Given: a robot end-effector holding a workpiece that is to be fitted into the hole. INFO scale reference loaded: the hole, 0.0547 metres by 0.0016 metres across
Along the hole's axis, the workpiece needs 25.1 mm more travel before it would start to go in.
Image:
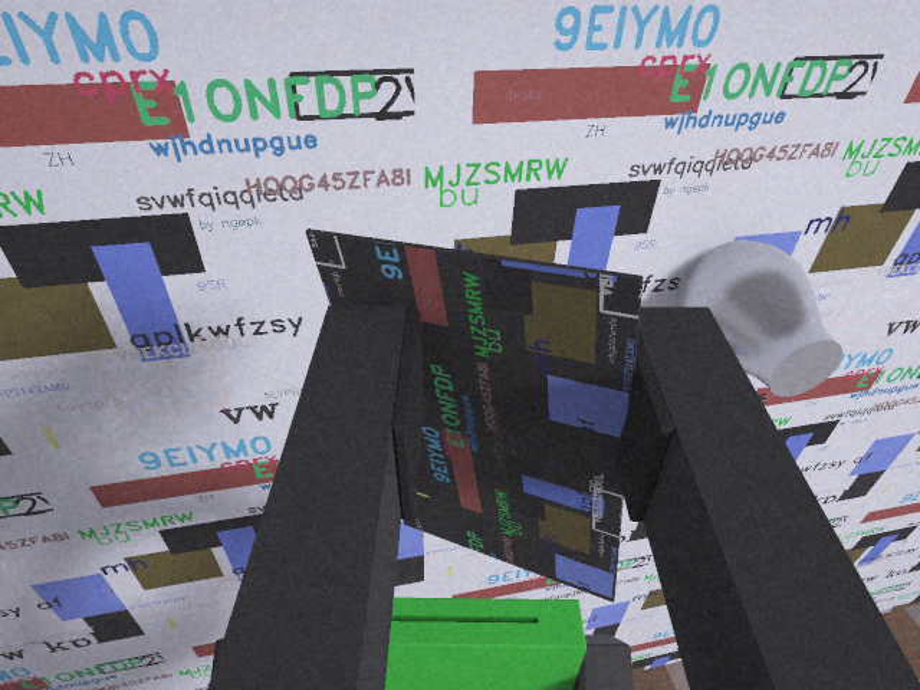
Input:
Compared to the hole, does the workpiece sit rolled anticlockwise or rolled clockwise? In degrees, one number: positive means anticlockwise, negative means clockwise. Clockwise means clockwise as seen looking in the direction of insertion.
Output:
-26

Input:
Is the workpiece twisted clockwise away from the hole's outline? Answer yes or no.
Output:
Yes

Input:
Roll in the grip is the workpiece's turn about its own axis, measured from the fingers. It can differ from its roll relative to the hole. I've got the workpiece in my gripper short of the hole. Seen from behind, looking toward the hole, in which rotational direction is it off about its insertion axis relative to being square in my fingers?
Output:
Clockwise

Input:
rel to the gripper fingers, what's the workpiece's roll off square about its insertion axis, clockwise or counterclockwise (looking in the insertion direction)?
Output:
clockwise
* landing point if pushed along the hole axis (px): (495, 609)

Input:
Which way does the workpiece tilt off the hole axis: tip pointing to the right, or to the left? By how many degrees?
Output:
8° right
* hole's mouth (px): (434, 618)

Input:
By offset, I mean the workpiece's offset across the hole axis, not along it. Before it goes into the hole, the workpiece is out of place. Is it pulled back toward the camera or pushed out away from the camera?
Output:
Pushed out

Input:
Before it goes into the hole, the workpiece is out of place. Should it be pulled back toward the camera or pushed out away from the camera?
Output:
Pulled back
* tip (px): (501, 559)

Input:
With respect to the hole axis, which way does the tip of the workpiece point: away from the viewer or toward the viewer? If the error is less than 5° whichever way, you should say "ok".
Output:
ok
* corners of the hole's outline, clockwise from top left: (334, 614), (534, 617), (535, 623), (333, 620)
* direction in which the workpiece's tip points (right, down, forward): [0.13, 0.76, 0.64]
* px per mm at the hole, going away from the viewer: 3.8
